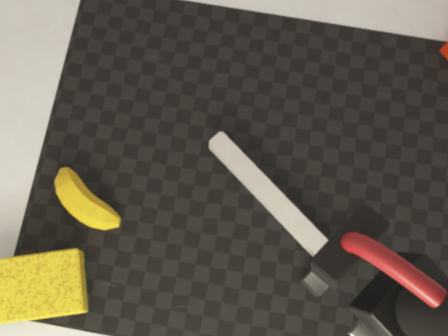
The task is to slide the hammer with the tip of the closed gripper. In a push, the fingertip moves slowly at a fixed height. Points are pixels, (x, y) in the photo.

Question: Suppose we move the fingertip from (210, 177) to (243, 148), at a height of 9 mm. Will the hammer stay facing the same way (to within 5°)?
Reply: No.
